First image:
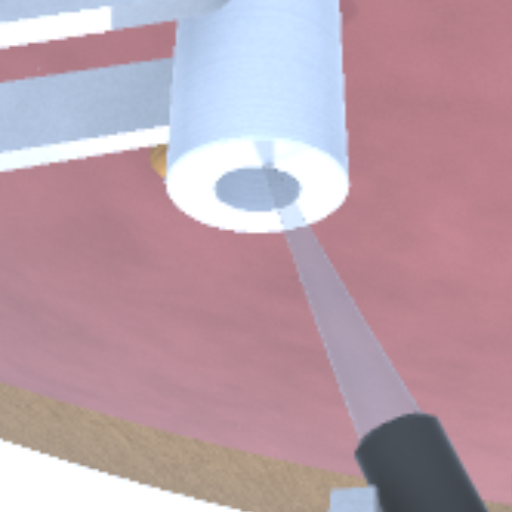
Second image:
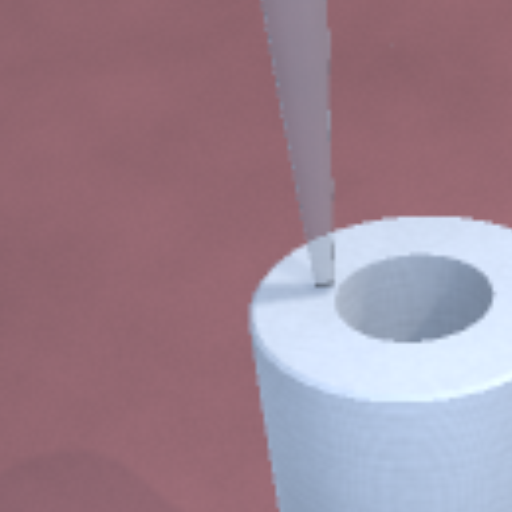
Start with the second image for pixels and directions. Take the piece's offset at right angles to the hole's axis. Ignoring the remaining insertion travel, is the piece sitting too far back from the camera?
Yes.
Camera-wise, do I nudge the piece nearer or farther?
nearer
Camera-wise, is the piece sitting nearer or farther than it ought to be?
farther
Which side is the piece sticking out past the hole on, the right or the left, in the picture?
left
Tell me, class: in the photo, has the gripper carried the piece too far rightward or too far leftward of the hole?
It has carried it too far leftward.
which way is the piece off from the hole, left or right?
left
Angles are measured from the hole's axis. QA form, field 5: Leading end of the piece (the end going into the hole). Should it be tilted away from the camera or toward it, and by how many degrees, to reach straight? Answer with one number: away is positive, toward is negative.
20°
